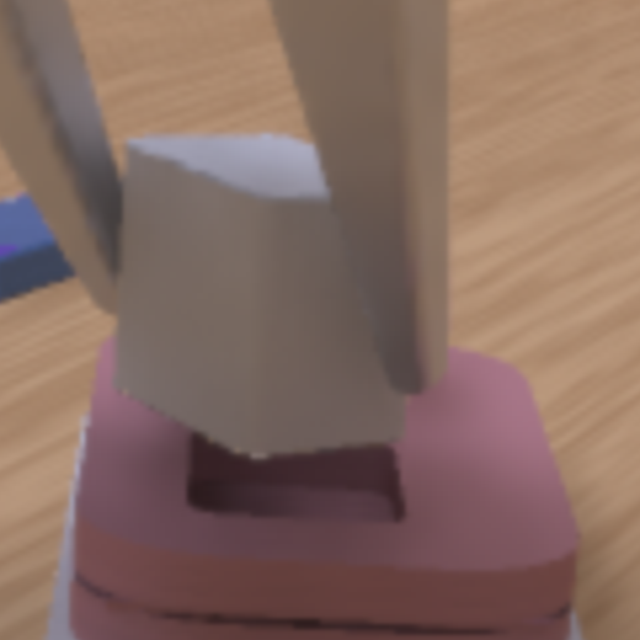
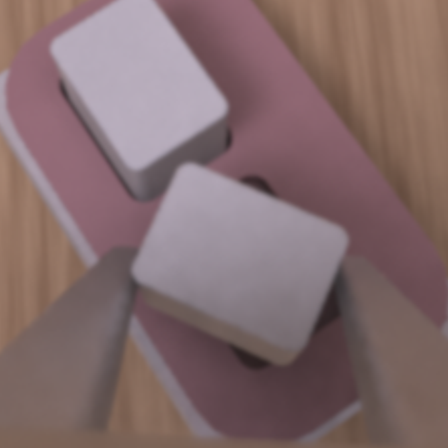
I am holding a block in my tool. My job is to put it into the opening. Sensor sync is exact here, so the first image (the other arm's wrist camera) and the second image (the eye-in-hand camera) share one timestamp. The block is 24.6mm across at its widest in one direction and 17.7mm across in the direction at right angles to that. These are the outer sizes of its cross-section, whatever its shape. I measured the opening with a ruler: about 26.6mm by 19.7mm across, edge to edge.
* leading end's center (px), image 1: (257, 413)
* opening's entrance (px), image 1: (295, 474)
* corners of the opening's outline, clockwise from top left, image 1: (190, 427), (393, 441), (408, 525), (186, 511)
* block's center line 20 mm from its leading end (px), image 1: (271, 203)
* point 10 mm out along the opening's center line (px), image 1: (303, 372)
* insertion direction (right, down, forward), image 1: [-0.14, 0.94, 0.31]
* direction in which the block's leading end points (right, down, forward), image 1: [-0.14, 0.94, 0.31]
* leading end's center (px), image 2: (236, 281)
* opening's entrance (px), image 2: (254, 270)
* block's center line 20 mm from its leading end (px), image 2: (239, 258)
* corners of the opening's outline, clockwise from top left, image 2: (155, 234), (257, 167), (355, 306), (250, 377)
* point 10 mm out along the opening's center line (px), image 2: (256, 259)
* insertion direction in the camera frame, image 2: [0.05, 0.28, 0.96]
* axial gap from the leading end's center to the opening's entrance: 6 mm
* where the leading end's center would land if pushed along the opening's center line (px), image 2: (235, 286)
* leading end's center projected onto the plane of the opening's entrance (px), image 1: (253, 473)
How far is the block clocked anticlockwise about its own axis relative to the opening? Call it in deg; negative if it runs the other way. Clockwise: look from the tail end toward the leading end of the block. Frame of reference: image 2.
+32.0
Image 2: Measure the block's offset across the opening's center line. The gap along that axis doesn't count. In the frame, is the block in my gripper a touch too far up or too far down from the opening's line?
down
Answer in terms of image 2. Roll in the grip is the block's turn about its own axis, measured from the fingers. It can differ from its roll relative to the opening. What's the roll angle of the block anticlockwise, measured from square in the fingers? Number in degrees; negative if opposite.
-21.9
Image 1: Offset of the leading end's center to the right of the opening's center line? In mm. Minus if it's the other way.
-4
